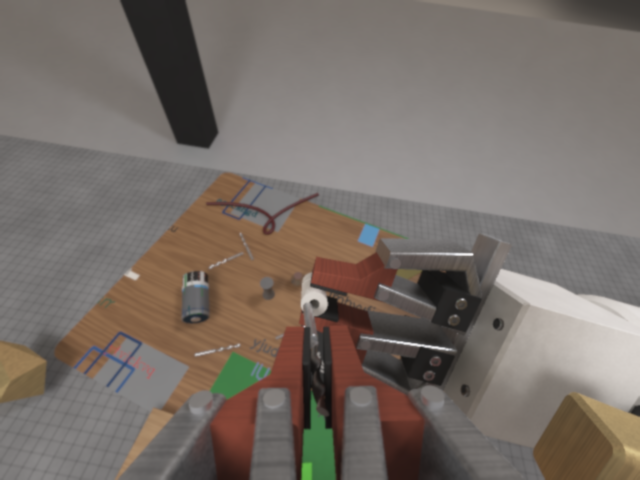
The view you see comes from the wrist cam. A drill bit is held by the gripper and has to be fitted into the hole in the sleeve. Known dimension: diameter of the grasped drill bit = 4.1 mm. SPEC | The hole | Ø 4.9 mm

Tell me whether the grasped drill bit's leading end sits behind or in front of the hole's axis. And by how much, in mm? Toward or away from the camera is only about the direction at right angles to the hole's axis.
Behind, 0.1 mm
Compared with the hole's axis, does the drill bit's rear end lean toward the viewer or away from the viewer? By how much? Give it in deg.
0°
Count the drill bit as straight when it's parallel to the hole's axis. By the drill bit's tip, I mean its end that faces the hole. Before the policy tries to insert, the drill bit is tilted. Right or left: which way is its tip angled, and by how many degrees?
Left, 4 degrees
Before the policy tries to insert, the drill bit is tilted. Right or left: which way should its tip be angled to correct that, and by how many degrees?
Right, 4 degrees
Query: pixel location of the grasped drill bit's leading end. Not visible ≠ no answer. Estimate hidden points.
[307, 306]
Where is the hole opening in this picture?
[314, 304]
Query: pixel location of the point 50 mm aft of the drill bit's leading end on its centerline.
[320, 396]
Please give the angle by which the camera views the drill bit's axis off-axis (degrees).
28°
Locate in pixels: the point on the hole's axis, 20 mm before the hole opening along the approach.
[315, 330]
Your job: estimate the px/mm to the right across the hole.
2.3
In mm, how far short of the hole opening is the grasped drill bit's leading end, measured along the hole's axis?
1.4 mm
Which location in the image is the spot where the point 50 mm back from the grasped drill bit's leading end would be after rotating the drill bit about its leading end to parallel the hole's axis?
[306, 398]
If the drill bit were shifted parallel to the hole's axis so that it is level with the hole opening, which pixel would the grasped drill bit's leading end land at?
[307, 304]
